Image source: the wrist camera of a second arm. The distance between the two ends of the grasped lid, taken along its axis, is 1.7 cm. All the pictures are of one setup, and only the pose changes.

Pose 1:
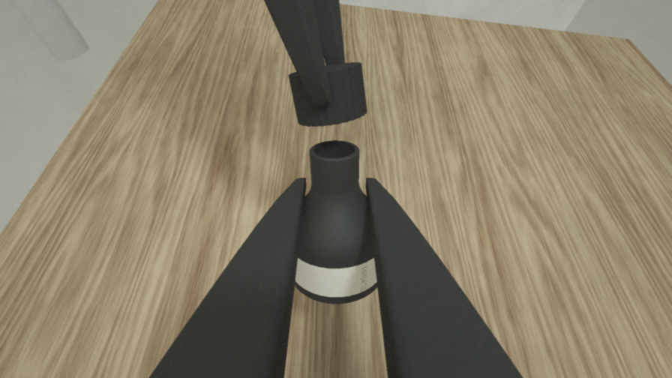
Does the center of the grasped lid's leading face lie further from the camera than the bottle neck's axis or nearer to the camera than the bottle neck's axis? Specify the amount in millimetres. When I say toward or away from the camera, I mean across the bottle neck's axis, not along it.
further, 6.2 mm

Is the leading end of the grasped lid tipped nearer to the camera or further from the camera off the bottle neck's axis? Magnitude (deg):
nearer, 4.8°
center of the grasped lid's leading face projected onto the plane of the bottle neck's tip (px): (332, 142)
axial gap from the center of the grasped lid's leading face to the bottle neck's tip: 10.3 mm

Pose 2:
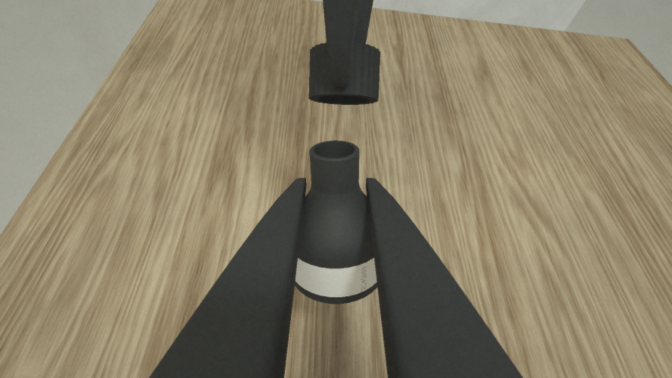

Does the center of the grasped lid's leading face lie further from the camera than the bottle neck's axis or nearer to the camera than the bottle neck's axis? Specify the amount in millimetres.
further, 9.7 mm

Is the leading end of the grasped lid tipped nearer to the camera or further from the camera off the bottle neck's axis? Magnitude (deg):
nearer, 23.7°
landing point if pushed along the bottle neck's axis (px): (343, 139)
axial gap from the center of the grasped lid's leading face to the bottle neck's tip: 15.3 mm

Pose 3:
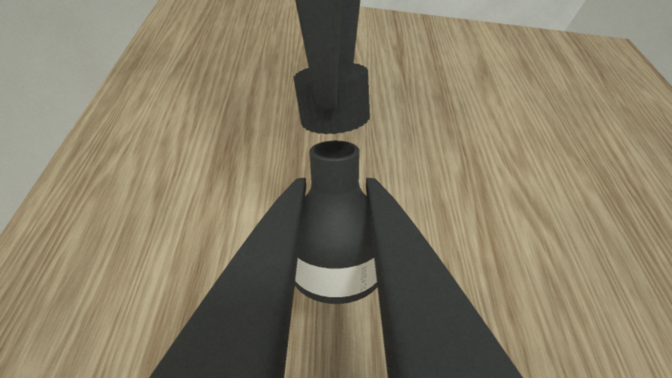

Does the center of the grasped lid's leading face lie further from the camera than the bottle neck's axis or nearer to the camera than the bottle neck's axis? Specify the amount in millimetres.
further, 6.9 mm

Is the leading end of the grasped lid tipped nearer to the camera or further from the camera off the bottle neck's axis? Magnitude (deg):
further, 5.2°
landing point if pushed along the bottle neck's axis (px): (335, 142)
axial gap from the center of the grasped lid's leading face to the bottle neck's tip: 9.2 mm

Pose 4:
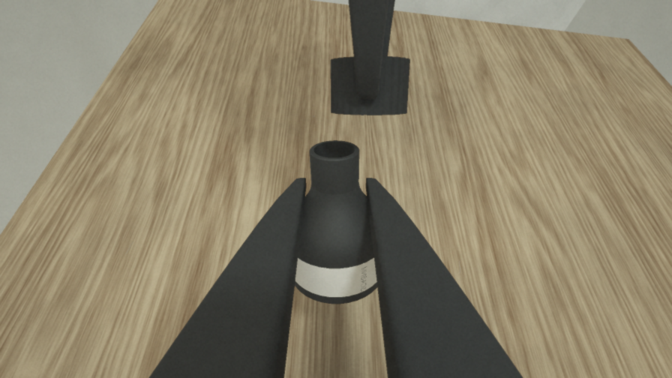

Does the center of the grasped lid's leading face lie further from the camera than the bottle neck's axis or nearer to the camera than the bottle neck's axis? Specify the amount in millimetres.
nearer, 1.8 mm

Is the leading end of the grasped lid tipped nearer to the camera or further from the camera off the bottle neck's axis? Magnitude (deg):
nearer, 13.5°
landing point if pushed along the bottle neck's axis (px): (367, 151)
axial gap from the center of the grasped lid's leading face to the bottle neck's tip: 14.1 mm

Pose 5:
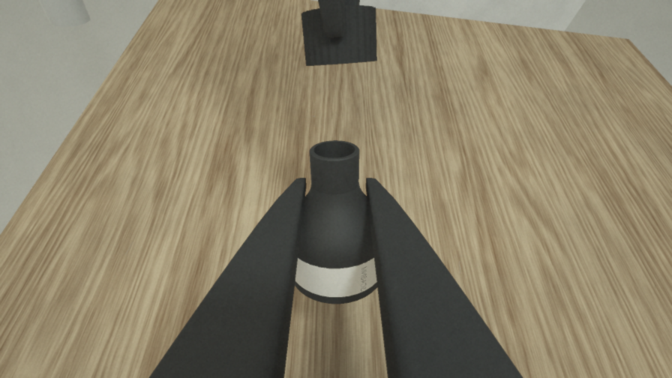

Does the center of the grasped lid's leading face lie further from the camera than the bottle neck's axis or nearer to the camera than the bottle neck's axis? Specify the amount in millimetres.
further, 13.7 mm

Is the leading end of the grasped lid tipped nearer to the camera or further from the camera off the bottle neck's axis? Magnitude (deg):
nearer, 8.5°
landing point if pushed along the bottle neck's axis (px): (342, 135)
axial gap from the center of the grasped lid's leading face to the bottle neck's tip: 27.4 mm

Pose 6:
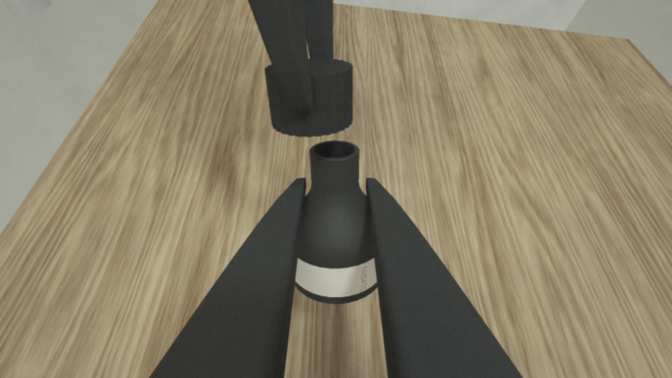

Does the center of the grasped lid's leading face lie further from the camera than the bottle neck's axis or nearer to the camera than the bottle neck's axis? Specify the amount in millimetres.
nearer, 10.2 mm

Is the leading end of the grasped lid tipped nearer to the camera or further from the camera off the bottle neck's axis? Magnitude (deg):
further, 1.7°
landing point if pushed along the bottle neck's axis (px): (314, 162)
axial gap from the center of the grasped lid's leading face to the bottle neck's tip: 14.1 mm

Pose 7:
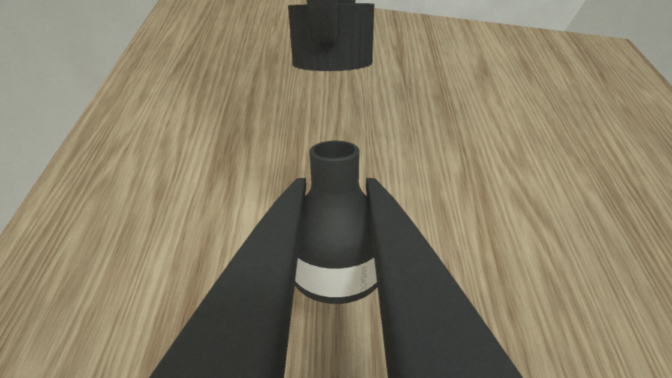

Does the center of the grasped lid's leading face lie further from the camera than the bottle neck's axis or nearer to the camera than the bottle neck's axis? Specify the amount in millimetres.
0.0 mm

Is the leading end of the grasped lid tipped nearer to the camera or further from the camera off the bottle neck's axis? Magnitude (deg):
0.0°
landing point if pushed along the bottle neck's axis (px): (334, 149)
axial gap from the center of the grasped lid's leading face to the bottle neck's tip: 29.6 mm

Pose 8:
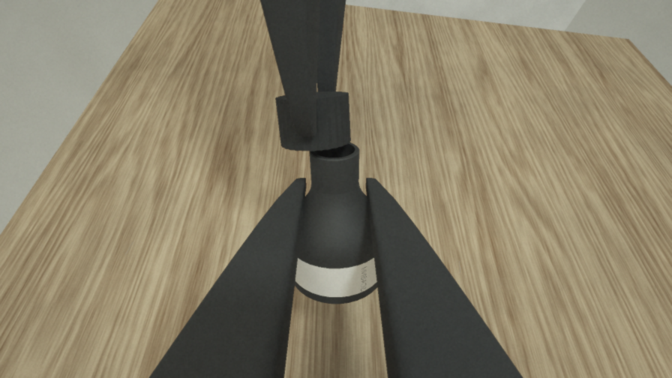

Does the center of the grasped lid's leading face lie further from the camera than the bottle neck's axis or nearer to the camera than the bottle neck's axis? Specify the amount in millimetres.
further, 2.0 mm

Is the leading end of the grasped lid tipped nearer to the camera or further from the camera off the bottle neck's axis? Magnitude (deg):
nearer, 9.0°
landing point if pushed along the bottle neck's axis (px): (316, 147)
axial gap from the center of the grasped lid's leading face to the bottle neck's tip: 2.2 mm
